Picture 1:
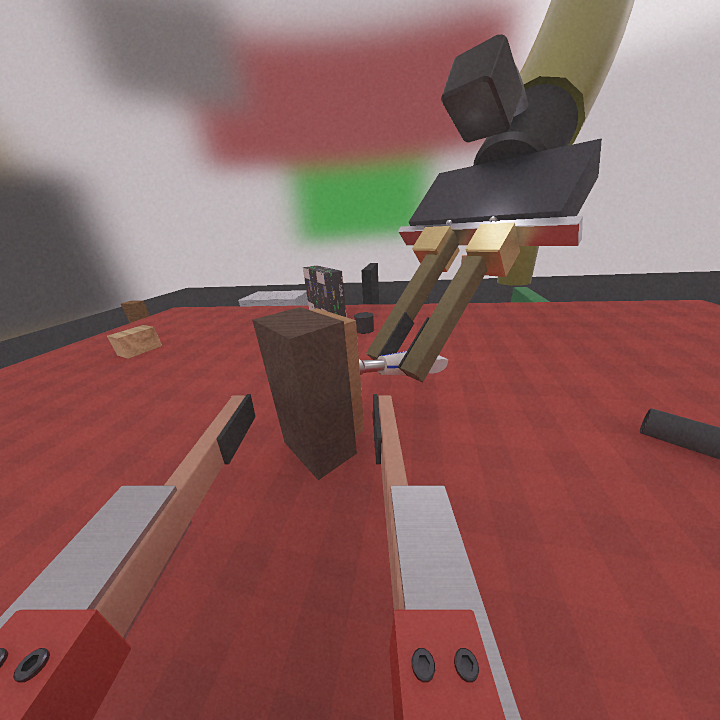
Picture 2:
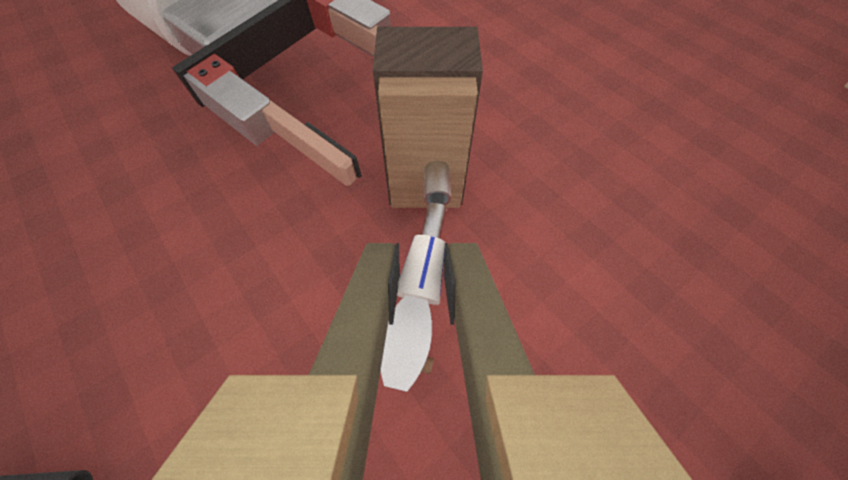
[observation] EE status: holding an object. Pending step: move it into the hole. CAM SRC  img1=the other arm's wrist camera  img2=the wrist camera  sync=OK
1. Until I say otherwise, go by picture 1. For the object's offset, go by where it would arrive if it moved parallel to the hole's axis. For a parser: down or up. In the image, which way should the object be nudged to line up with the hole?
up

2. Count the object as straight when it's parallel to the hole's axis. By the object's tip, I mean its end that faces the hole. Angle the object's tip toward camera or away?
toward

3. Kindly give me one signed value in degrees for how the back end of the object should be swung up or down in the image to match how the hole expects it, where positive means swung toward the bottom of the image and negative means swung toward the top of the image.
-18°

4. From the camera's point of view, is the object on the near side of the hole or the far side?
The far side.

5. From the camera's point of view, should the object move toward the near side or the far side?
Toward the near side.

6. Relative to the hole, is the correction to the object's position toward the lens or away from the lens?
Toward the lens
